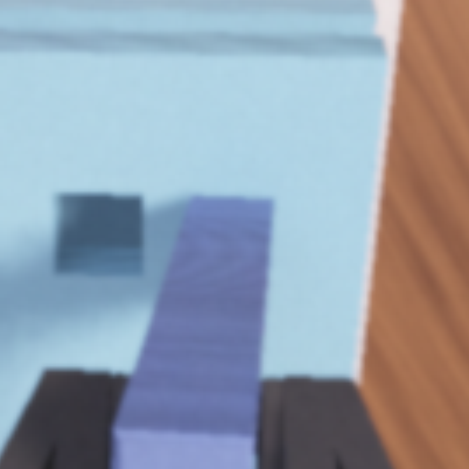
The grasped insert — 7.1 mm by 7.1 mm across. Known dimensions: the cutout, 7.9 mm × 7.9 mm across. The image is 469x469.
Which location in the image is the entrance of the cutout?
[98, 235]
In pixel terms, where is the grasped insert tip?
[231, 236]
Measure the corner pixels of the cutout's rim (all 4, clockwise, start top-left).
[52, 192], [143, 194], [142, 277], [55, 274]
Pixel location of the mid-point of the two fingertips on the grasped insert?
[196, 399]
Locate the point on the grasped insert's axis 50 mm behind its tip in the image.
[189, 449]
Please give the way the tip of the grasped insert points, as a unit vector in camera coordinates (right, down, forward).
[0.13, -0.42, 0.90]
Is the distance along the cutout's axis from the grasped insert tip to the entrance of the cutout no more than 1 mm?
Yes
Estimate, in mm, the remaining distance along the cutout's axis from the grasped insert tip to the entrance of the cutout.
1 mm
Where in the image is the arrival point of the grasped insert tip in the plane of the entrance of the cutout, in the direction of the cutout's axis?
[231, 231]
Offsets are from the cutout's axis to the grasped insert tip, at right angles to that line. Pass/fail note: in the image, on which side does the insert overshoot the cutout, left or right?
Right
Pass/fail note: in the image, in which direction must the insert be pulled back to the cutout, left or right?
Left
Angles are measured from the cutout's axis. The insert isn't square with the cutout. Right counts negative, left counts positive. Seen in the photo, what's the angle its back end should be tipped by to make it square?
-3.8°
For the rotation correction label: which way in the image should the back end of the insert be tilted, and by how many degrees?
Right, 3.8°
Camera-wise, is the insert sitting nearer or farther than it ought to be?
nearer
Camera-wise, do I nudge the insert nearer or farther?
farther
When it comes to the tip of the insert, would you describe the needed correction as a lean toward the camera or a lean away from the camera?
Toward
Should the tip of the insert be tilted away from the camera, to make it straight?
No
